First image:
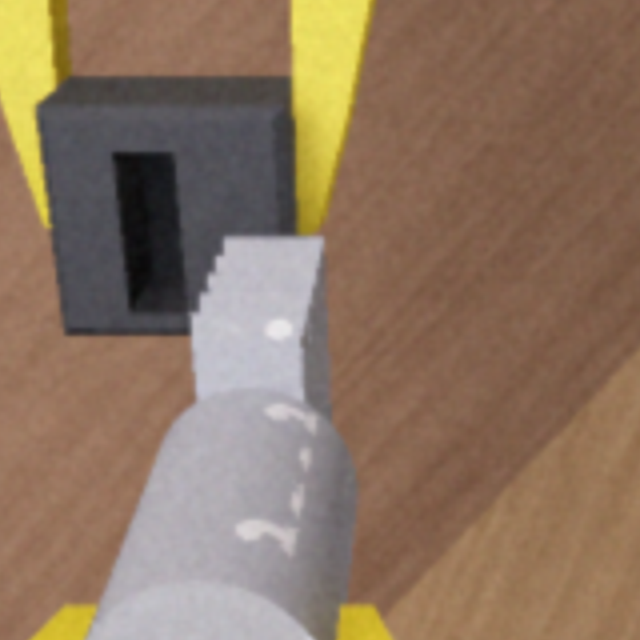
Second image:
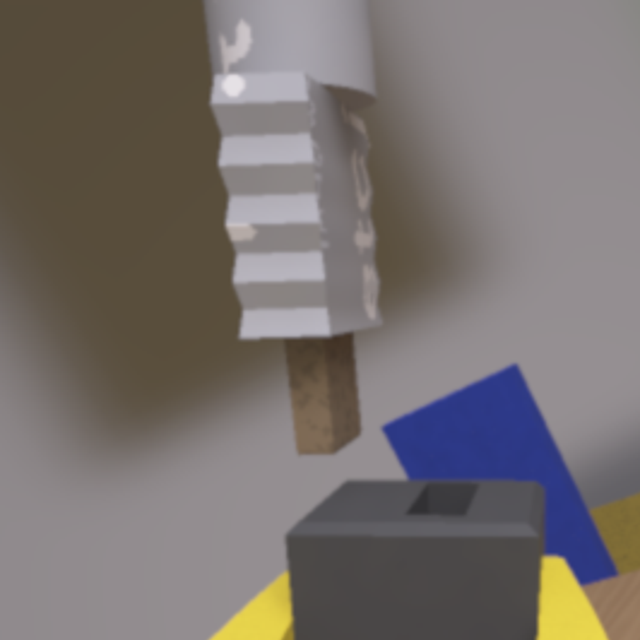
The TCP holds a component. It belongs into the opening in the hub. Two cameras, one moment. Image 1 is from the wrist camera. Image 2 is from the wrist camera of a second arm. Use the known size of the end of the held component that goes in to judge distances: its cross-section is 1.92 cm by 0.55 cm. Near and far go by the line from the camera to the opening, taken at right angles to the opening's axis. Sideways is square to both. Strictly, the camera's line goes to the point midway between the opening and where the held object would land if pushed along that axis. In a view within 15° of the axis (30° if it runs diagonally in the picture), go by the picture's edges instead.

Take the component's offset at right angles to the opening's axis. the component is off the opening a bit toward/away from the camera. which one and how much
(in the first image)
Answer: away, 1 mm
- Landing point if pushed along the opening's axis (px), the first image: [297, 324]
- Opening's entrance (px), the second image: [445, 497]

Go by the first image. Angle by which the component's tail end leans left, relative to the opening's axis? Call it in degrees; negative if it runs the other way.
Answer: -1

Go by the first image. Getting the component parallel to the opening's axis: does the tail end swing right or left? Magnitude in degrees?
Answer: 1° left
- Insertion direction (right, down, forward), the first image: [0.04, -0.52, 0.85]

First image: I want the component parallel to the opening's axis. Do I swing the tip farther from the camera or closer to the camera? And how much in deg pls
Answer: 1° closer

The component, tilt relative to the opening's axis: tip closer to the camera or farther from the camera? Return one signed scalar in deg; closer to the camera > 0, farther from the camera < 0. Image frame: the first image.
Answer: -1
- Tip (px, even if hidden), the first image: [293, 338]
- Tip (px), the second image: [331, 444]
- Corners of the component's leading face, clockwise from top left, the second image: [298, 455], [329, 436], [360, 435], [334, 454]
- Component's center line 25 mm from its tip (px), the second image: [315, 276]

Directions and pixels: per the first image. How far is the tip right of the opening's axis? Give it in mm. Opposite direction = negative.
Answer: 23

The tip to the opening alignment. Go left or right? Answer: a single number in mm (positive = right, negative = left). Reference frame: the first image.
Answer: -23
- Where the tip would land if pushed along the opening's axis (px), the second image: [333, 480]
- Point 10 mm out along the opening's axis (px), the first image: [136, 257]
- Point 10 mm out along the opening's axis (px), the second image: [443, 428]
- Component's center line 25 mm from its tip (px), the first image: [276, 407]
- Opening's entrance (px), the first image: [151, 235]

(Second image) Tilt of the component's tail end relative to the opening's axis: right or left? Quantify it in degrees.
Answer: 2° left

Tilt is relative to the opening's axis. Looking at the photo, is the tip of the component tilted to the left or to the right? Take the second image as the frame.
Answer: To the right.
